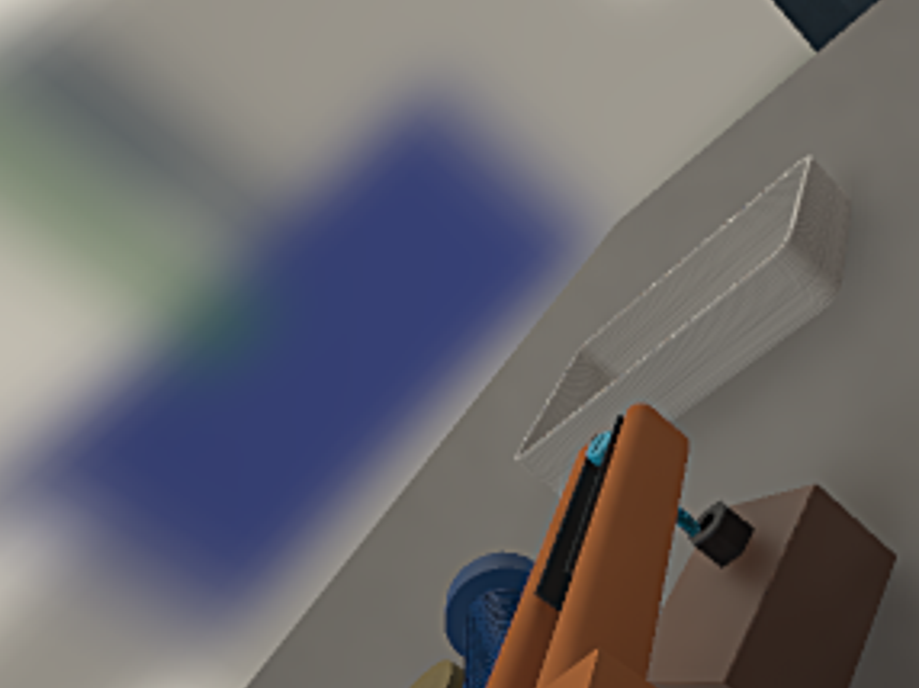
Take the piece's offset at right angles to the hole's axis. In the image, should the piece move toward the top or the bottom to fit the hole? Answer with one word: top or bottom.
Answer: top

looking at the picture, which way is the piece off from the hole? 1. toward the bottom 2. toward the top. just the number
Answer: 1

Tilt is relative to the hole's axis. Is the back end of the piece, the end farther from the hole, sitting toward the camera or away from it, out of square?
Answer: Toward the camera

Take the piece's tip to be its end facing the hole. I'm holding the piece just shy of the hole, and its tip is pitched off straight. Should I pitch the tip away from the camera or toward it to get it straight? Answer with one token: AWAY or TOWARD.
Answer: TOWARD

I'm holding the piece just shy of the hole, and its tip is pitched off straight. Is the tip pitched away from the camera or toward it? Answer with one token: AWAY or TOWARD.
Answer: AWAY

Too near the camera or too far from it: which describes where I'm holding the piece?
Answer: Too near the camera.
